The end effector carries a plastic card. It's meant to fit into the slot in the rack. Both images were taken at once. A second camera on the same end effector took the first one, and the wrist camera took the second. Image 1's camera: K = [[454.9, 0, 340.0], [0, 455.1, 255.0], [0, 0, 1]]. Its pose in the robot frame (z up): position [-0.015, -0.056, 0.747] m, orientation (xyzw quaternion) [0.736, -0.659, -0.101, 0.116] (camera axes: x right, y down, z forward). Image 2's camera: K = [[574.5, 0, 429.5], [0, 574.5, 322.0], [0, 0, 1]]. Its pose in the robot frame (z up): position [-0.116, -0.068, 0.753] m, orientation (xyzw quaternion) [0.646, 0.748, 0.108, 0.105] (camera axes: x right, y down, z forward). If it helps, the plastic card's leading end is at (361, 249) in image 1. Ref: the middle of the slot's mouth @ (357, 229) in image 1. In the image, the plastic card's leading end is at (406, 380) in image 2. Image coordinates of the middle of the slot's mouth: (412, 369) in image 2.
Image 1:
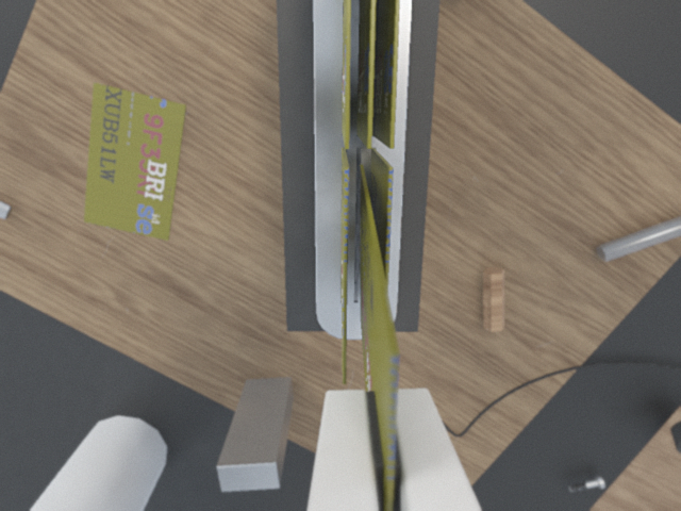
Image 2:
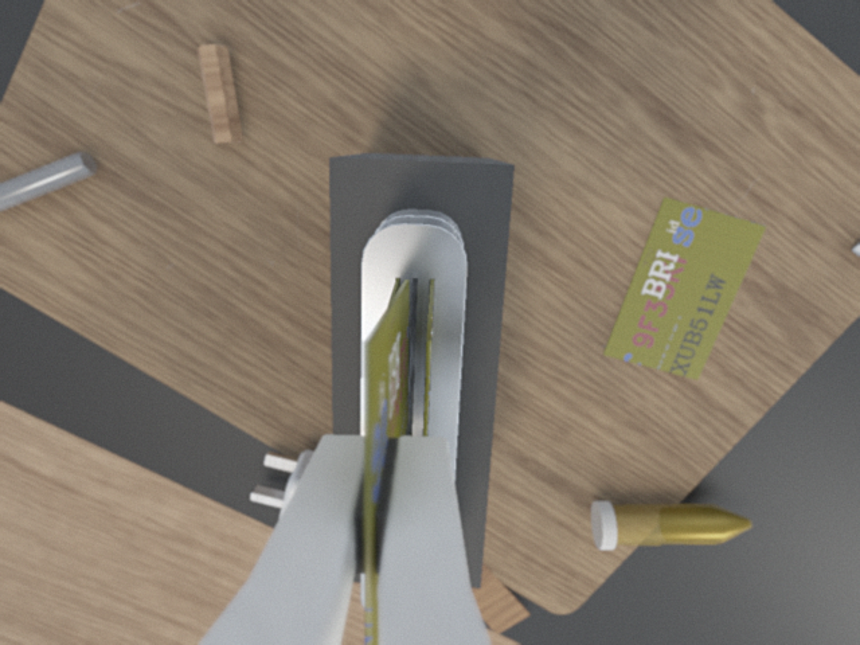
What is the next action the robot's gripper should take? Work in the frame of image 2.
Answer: Swing the plastic card's rear end 8° further from the camera, pivoting on its tip. Shift the plastic card 1 mm to the right and 3 mm further from the camera. Then push it straight in.
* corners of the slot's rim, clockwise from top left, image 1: (356, 150), (361, 150), (358, 300), (353, 300)
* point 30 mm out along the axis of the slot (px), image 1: (361, 256)
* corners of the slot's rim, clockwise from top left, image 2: (412, 280), (417, 281), (411, 450), (407, 449)
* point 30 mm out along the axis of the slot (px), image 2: (406, 415)
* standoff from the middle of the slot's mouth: 15 mm
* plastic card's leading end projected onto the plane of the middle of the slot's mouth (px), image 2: (409, 360)
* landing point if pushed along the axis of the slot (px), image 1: (359, 236)
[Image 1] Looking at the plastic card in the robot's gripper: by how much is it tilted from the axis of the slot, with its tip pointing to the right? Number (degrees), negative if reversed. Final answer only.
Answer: 1
